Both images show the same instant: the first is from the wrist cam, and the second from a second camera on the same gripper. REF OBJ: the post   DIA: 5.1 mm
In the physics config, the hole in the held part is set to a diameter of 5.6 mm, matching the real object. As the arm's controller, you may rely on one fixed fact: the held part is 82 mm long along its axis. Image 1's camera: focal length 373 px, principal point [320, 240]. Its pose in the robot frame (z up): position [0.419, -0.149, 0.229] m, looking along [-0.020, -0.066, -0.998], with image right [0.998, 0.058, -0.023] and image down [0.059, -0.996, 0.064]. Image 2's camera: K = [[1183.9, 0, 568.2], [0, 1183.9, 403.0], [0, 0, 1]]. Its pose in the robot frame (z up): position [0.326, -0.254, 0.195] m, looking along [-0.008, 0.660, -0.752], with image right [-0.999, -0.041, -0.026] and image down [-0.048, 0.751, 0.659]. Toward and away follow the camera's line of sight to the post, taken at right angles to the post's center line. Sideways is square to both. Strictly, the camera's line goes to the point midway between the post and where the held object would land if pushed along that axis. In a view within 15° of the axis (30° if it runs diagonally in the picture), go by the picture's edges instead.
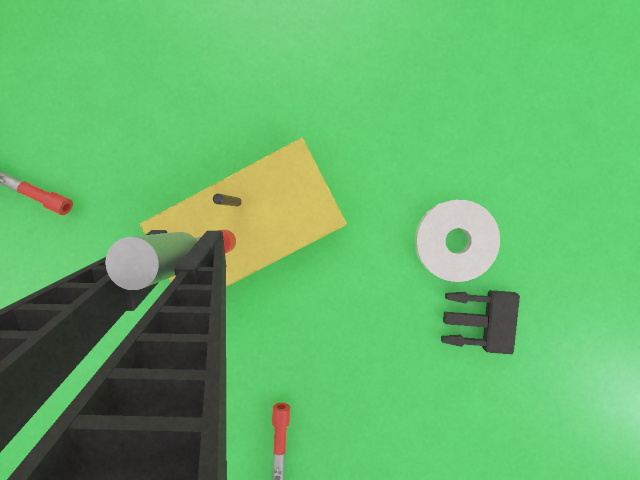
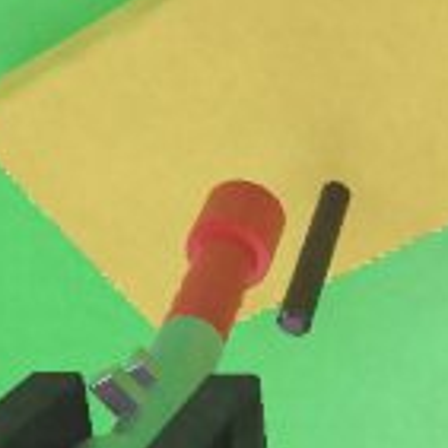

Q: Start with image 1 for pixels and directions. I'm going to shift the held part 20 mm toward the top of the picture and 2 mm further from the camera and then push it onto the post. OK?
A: Yes. It's already straight, so go ahead.
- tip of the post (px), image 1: [217, 198]
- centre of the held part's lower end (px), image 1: [224, 241]
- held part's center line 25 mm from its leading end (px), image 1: [207, 245]
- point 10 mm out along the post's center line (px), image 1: [210, 197]
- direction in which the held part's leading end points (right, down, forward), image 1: [0.02, -0.06, 1.00]
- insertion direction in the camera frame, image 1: [0.02, -0.06, 1.00]
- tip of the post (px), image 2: [292, 326]
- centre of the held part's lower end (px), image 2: [246, 213]
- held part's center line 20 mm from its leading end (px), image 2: [209, 299]
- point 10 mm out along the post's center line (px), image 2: [278, 369]
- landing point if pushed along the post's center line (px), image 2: [246, 212]
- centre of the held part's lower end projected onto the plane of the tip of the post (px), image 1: [224, 241]
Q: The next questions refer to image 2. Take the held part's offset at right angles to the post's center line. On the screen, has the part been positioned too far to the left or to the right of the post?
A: It has been positioned too far to the left.
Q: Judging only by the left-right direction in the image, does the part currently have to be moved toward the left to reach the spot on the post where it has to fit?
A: No
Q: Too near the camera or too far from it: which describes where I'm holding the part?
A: Too near the camera.
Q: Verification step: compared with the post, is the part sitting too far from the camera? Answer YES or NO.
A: NO
